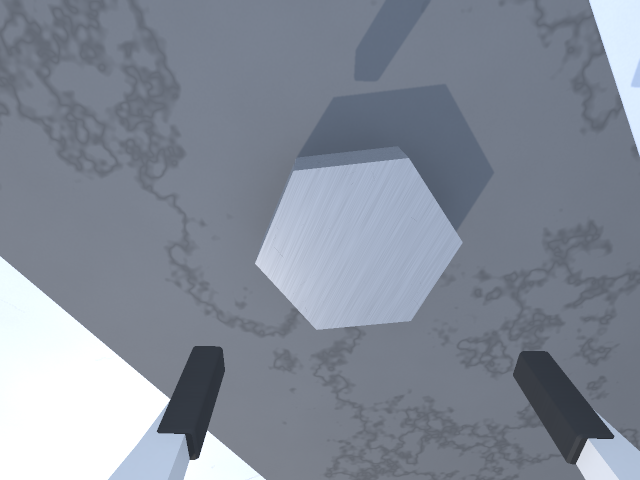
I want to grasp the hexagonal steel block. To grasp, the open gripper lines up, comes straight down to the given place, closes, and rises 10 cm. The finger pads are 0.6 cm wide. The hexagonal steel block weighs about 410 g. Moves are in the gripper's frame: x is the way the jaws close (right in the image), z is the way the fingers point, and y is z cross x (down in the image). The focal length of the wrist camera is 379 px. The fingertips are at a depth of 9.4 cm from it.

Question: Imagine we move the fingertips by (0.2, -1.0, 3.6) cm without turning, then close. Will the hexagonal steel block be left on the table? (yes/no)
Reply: yes

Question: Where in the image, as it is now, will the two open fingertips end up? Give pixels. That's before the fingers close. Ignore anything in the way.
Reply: (253, 255) and (477, 259)

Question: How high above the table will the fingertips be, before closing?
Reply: 2.1 cm

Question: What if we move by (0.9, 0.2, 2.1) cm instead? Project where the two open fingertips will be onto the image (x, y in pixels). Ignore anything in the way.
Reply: (271, 314) and (510, 318)

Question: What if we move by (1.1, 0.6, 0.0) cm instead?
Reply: (269, 377) and (551, 381)
